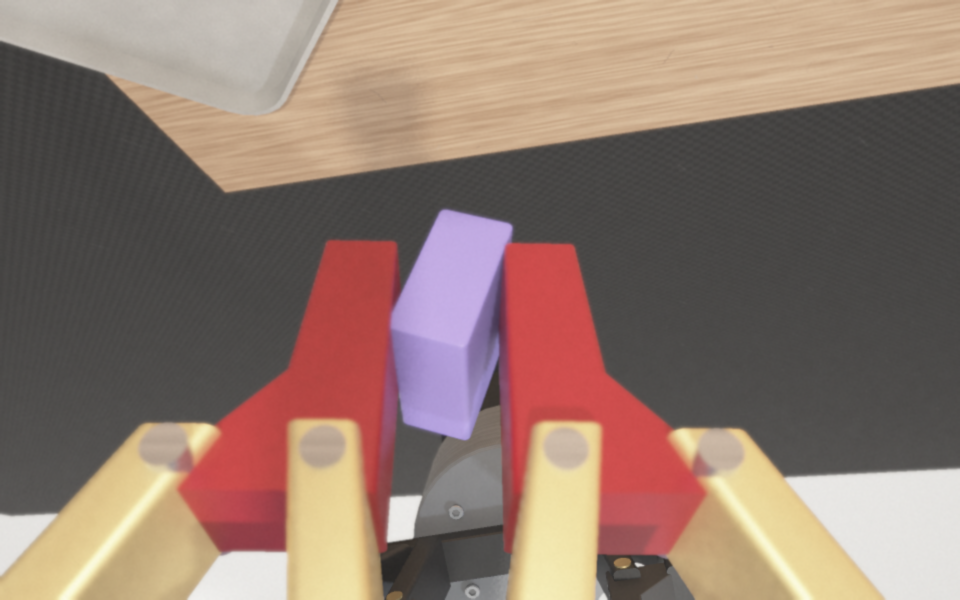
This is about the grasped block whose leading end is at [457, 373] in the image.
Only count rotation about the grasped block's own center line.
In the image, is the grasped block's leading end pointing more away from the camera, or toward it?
away
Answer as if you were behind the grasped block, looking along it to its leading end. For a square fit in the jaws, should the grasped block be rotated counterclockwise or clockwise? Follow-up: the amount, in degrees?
counterclockwise, 17°
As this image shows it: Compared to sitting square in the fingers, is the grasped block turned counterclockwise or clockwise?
clockwise
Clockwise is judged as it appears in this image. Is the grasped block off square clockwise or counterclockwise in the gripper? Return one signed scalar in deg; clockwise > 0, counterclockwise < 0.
17
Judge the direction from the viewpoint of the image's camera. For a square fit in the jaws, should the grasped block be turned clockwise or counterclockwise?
counterclockwise
